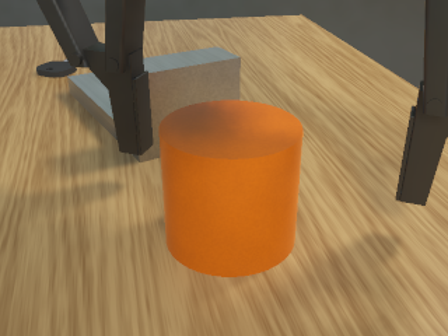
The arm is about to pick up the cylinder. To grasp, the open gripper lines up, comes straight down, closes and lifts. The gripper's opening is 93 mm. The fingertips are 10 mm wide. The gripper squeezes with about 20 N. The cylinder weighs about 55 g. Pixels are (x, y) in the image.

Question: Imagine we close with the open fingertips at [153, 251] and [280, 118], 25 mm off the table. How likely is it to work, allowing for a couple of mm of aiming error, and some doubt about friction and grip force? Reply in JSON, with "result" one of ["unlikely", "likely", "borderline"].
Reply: {"result": "likely"}
